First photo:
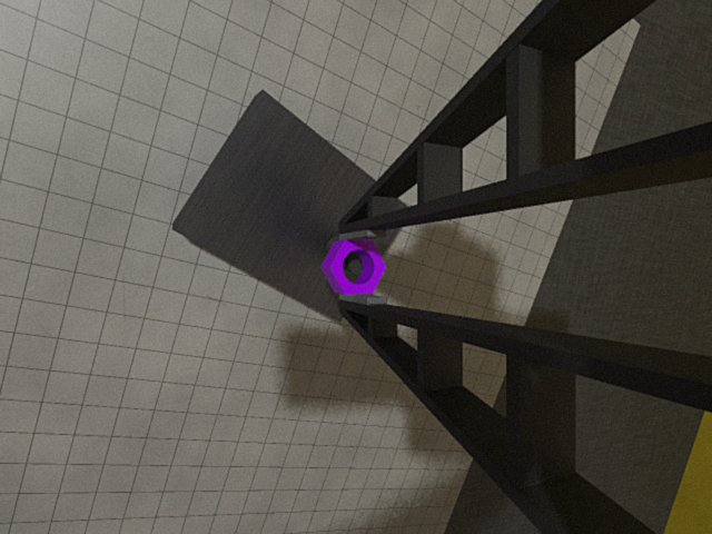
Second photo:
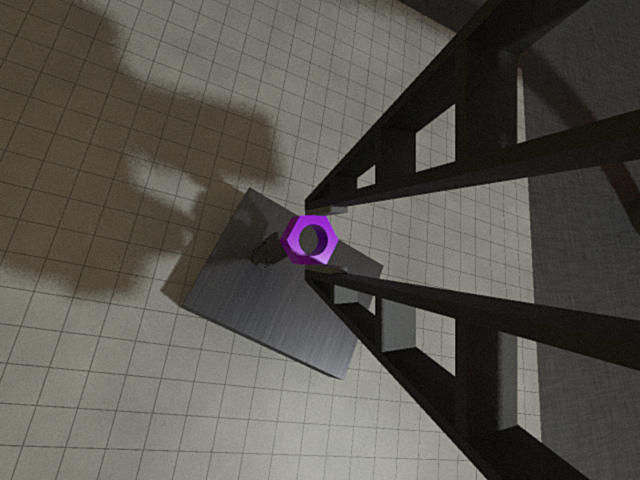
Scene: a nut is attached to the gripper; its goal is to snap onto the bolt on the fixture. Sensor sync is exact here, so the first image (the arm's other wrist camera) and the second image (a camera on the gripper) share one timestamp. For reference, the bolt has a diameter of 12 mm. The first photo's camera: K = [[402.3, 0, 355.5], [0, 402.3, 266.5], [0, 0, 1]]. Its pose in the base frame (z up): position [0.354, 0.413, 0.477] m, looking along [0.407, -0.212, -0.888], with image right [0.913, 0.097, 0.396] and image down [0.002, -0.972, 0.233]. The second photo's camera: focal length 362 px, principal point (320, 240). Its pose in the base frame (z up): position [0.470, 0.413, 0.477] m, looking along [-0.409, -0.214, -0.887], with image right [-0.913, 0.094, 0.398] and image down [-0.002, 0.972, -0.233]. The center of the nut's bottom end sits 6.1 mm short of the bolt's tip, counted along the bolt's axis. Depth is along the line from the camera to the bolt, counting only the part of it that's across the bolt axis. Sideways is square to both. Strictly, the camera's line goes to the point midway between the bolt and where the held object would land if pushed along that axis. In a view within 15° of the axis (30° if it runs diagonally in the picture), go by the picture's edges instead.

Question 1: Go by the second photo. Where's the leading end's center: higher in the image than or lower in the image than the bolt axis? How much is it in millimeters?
1.4 mm higher

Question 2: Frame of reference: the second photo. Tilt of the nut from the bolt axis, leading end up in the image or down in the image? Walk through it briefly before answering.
Leading end at (304, 240)
10 mm back along its center line: (313, 240)
If it were straight, that would be at (313, 234)
The difference has a component of 5.7 px down in the image
At about 2.44 px/mm, that's 5.7 / 2.44 = 2.3 mm
Its back end leans asin(2.3 / 10) = 13° that way, so its leading end points up in the image
Final answer: Up

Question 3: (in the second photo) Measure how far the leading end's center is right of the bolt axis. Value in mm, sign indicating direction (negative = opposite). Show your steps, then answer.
Leading end at (304, 240), bolt at (280, 244)
Gap along the axis ≈ 6.1 mm
Pushed straight on, it lands at (299, 243)
Its miss has a component of 18.8 px right
Scale that way ≈ 2.21 px/mm
Offset = 18.8 / 2.21 = 8.5 mm
Final answer: 8.5
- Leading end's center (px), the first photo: (347, 266)
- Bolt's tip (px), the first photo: (361, 262)
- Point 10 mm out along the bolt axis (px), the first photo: (372, 268)
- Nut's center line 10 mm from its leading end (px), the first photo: (358, 266)
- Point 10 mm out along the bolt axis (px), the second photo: (287, 238)
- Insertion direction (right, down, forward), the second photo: [-0.40, 0.23, 0.89]
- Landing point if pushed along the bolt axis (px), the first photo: (341, 263)
